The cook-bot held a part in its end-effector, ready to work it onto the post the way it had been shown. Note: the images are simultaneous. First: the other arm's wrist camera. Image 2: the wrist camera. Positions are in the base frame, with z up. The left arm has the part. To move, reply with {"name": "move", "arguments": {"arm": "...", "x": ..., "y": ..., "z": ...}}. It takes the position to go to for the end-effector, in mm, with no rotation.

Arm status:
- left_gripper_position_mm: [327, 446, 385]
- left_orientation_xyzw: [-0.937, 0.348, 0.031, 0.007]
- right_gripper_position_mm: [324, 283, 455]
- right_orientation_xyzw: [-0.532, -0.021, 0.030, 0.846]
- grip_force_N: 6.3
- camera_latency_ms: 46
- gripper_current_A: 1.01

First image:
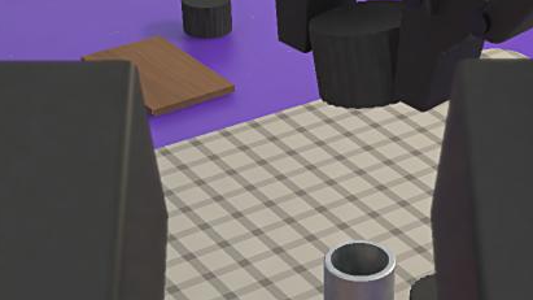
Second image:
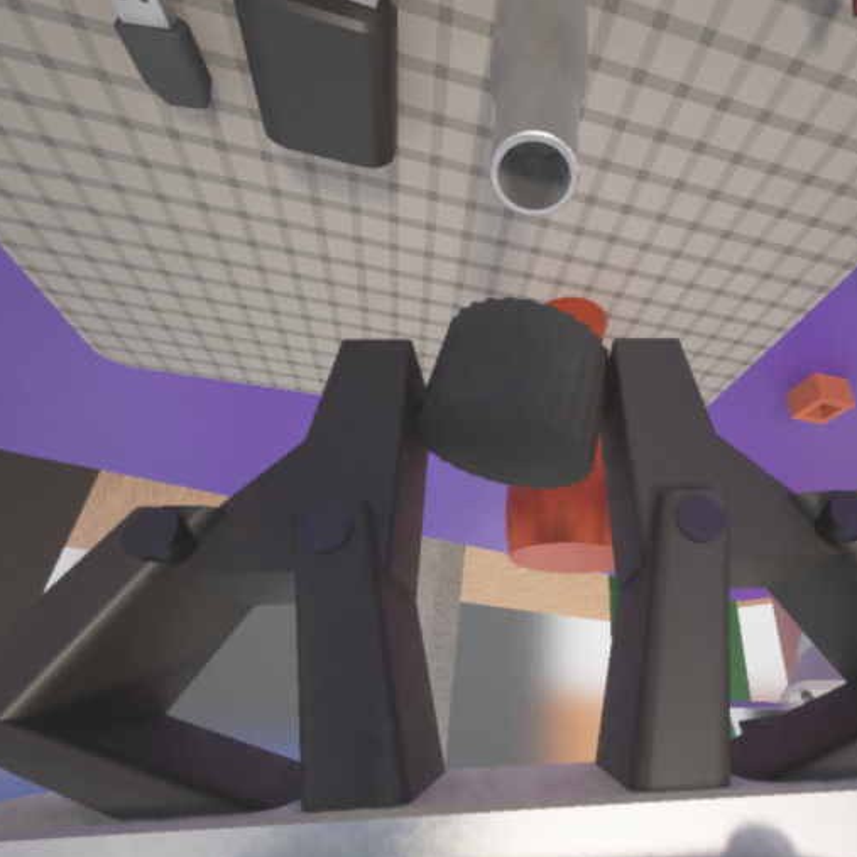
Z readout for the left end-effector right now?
385
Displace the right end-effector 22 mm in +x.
{"name": "move", "arguments": {"arm": "right", "x": 346, "y": 283, "z": 455}}
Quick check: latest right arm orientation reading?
[-0.532, -0.021, 0.030, 0.846]
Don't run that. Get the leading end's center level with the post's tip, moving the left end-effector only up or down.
{"name": "move", "arguments": {"arm": "left", "x": 327, "y": 446, "z": 342}}
